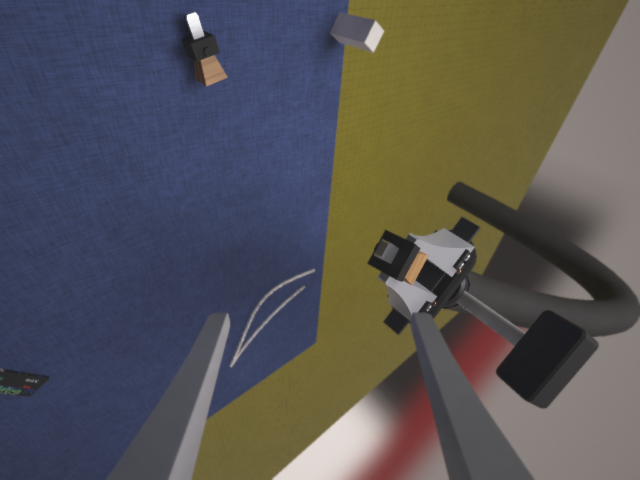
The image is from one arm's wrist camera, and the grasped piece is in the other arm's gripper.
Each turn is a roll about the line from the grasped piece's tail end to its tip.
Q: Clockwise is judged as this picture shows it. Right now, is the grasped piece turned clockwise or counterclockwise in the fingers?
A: counterclockwise
